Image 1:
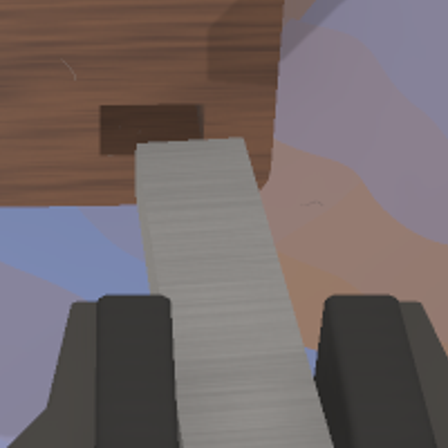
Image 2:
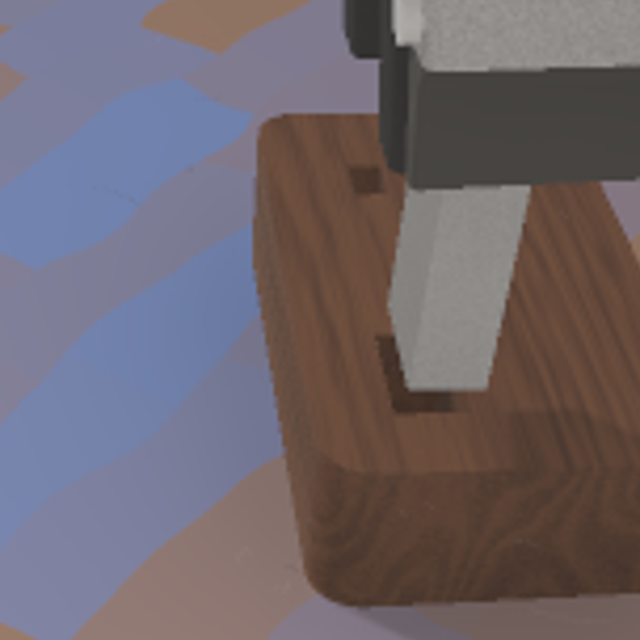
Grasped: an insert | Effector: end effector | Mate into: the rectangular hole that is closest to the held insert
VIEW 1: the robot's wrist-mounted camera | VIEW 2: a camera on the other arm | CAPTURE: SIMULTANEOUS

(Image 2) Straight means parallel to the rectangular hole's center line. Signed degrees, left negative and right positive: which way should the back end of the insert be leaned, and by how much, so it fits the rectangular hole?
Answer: -2°

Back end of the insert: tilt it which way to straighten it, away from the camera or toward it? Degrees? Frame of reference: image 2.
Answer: Away from the camera, 3°

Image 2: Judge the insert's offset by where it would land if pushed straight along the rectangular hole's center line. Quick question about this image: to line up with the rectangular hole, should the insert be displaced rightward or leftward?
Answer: It should be displaced leftward.

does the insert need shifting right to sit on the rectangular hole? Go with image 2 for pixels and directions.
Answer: no

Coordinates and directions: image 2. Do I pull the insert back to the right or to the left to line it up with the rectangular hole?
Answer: left

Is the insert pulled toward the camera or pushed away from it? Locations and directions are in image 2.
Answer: pulled
